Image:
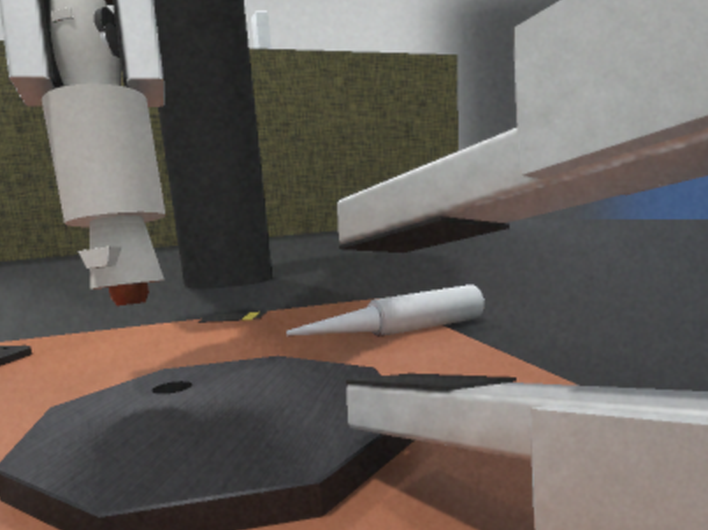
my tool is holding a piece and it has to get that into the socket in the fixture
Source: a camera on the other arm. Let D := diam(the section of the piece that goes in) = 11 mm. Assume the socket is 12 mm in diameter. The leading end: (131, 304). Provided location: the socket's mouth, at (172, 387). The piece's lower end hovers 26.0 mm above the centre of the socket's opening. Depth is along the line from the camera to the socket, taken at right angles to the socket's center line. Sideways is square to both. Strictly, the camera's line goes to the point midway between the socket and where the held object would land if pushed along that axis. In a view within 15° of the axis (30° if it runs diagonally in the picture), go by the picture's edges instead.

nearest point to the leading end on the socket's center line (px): (159, 303)
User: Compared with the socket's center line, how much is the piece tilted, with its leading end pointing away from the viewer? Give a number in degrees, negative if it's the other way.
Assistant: -7.6
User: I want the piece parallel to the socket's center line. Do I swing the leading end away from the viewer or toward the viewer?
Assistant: away
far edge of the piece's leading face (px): (131, 304)
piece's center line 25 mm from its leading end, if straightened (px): (117, 218)
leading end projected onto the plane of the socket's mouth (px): (145, 386)
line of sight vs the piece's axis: 89.7°
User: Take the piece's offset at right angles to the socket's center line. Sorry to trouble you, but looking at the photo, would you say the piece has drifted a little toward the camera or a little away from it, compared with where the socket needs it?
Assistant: away
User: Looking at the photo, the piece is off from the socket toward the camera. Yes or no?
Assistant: No
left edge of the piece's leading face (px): (116, 306)
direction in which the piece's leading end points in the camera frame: [0.12, 0.98, 0.13]
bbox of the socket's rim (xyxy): [151, 381, 192, 394]
